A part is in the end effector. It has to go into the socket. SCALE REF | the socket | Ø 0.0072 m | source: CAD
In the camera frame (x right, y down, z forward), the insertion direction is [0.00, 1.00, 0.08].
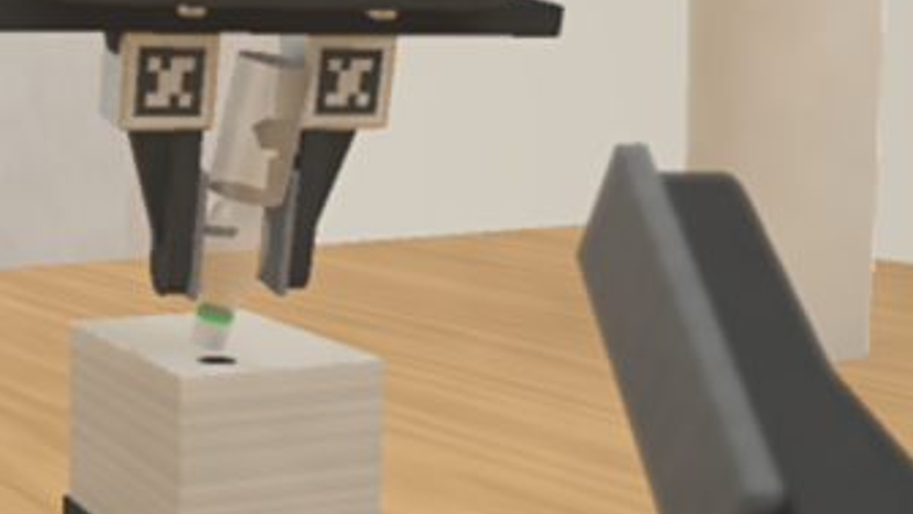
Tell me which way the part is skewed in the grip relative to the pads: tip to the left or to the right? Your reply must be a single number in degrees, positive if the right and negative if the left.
-8

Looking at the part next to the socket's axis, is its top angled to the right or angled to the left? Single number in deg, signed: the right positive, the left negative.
+12

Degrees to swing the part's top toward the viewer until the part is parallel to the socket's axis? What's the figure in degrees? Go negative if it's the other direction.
-9

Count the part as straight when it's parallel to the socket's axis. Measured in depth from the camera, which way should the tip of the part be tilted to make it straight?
Toward the camera

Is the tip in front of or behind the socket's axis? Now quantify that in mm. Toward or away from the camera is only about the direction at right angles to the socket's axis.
Can't tell exactly from this view: somewhere between 2.0 mm in front and 9.0 mm behind. A closer look or another angle would help.

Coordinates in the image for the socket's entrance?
(216, 360)

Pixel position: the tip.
(208, 342)

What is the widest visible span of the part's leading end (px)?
38 px

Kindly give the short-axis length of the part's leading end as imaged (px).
13 px

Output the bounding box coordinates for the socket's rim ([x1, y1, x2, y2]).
[196, 356, 236, 364]

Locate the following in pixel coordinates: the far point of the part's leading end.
(209, 336)

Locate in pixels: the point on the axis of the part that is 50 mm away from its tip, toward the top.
(272, 78)

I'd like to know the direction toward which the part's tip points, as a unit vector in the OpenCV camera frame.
[-0.20, 0.95, 0.26]

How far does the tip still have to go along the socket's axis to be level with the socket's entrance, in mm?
2.4 mm

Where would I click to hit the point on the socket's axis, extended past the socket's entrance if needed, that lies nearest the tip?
(217, 347)

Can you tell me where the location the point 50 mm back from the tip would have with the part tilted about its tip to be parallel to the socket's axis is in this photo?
(211, 67)
